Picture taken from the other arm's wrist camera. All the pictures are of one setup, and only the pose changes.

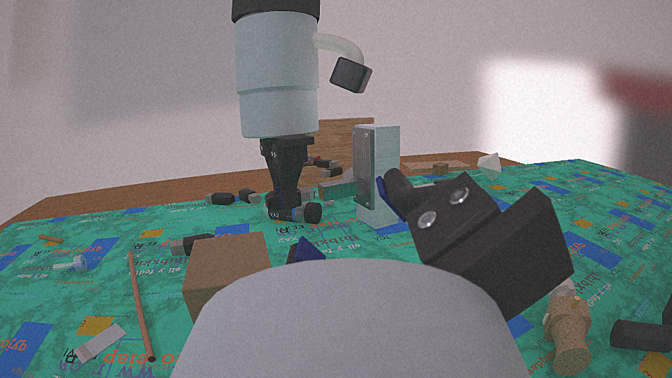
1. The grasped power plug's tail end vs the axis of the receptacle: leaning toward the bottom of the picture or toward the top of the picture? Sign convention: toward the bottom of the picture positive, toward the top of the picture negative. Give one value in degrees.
0
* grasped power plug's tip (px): [311, 194]
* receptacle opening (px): [320, 192]
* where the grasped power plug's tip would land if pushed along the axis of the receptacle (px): [320, 192]

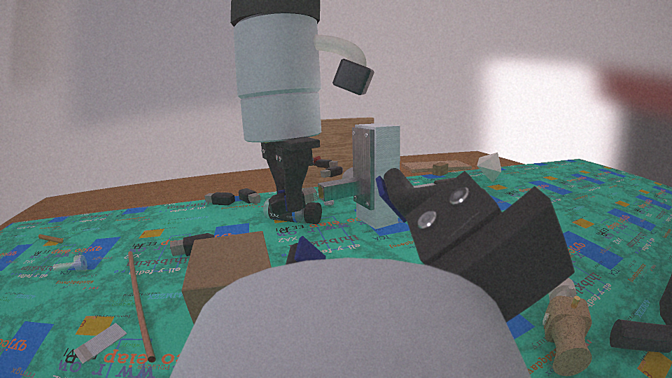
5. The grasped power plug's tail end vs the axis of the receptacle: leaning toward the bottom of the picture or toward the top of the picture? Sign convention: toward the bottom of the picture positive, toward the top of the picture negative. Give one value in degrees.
5
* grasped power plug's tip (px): [315, 194]
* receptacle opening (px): [320, 192]
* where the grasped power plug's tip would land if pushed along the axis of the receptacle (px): [321, 193]

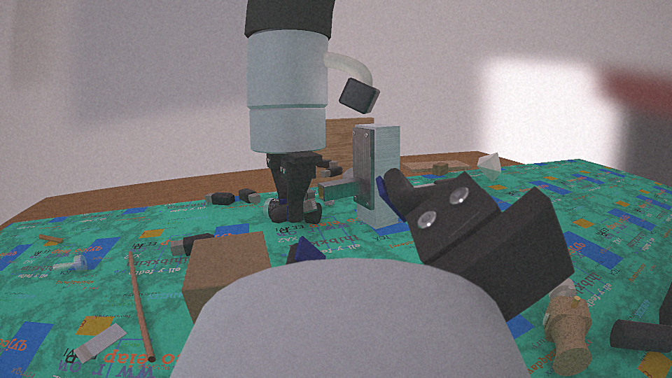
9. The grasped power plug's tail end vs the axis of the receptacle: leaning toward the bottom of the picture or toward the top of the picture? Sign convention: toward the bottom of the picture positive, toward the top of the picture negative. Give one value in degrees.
5
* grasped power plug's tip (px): [315, 204]
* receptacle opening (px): [320, 192]
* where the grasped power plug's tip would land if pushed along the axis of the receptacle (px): [322, 202]

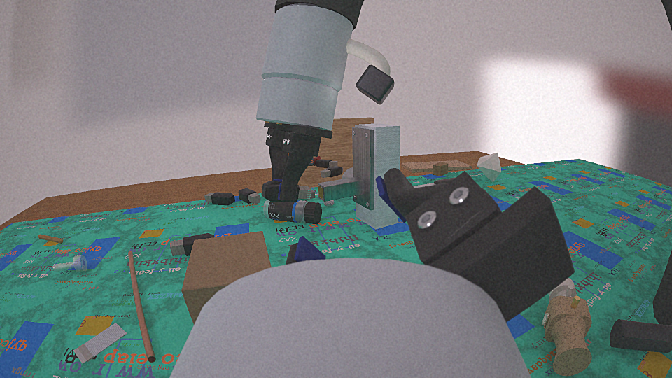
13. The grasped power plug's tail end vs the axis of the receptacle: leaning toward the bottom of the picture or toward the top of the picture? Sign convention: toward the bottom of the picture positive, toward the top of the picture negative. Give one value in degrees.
-12
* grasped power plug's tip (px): [308, 193]
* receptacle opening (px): [320, 192]
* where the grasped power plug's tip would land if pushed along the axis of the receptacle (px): [320, 191]

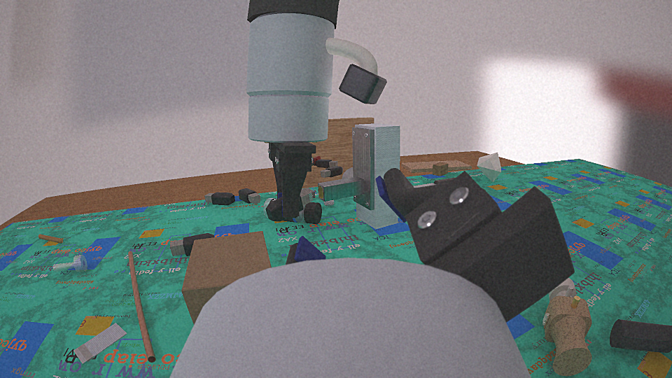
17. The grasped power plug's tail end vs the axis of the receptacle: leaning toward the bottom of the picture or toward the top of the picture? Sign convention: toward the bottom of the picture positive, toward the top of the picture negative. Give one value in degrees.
13
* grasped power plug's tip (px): [309, 195]
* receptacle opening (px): [320, 192]
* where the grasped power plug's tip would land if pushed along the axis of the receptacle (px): [321, 193]

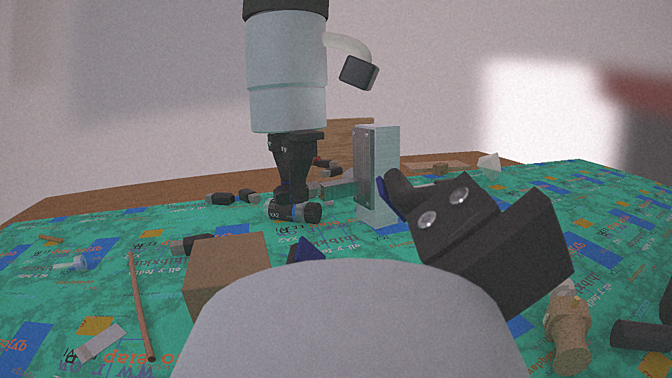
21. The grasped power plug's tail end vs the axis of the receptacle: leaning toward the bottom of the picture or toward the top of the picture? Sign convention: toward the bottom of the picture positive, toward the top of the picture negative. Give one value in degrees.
0
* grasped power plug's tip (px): [319, 188]
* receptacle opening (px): [320, 192]
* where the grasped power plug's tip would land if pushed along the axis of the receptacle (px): [319, 188]

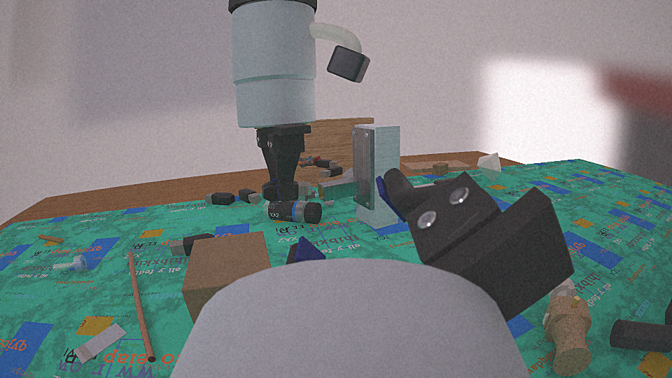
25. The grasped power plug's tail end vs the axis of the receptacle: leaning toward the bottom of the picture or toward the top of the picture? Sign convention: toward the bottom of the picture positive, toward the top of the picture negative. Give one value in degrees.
-6
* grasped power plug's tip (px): [310, 188]
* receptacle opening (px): [320, 192]
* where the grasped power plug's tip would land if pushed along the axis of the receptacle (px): [321, 186]

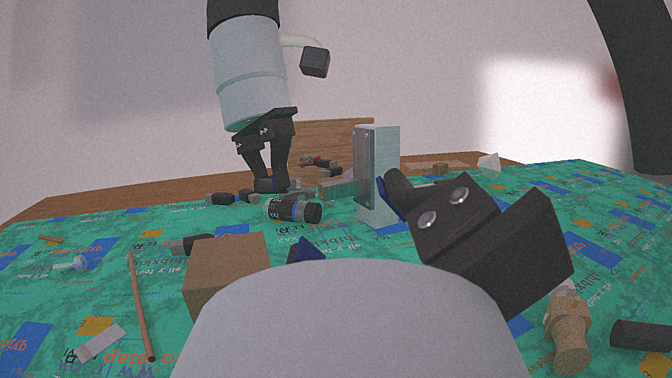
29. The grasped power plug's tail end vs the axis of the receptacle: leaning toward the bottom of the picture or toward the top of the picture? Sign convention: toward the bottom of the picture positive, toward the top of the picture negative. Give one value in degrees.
-8
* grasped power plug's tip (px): [301, 183]
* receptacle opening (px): [320, 192]
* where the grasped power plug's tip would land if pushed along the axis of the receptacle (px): [319, 180]
